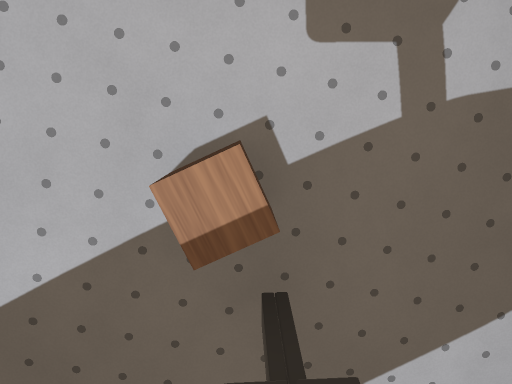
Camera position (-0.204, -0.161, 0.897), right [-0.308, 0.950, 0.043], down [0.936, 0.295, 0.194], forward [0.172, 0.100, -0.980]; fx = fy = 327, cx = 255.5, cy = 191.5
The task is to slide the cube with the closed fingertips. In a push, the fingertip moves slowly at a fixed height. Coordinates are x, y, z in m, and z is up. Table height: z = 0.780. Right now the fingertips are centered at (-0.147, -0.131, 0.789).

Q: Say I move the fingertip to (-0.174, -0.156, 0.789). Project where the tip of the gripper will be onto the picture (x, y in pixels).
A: (231, 217)

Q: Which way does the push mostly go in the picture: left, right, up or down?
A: up

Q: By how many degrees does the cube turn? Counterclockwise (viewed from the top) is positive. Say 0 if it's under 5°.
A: 0
